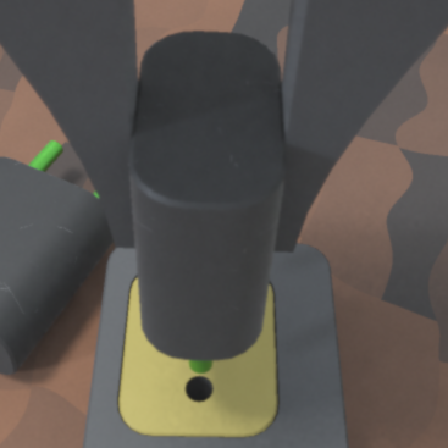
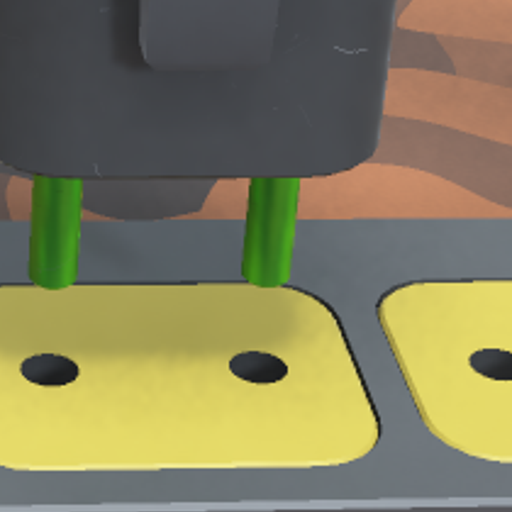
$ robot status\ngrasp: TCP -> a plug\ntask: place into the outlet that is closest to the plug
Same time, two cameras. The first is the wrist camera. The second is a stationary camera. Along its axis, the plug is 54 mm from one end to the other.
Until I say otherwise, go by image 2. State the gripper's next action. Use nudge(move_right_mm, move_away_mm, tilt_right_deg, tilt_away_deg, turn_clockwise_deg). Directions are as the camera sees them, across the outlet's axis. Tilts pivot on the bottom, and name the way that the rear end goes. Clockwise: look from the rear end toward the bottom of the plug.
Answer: nudge(0.2, -0.1, 0, 0, 0)
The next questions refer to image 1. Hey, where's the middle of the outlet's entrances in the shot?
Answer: (200, 343)
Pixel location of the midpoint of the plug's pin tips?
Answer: (202, 317)
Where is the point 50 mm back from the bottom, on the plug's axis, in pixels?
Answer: (208, 130)
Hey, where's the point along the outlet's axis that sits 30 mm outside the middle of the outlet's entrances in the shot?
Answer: (203, 253)
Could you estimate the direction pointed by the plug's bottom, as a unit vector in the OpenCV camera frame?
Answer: [-0.06, 0.67, 0.74]
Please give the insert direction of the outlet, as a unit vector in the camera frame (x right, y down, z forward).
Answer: [-0.06, 0.67, 0.74]
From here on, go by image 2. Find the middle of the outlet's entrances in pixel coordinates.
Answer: (154, 368)
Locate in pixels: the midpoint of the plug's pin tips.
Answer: (159, 279)
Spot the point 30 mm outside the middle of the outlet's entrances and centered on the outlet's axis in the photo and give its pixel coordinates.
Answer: (178, 69)
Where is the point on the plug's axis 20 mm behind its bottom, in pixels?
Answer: (175, 76)
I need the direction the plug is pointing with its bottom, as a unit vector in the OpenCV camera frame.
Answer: [-0.04, 0.90, 0.42]
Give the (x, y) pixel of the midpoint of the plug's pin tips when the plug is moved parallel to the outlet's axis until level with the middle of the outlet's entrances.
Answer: (152, 367)
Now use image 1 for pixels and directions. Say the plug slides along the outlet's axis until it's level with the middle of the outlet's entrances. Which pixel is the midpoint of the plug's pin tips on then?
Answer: (201, 342)
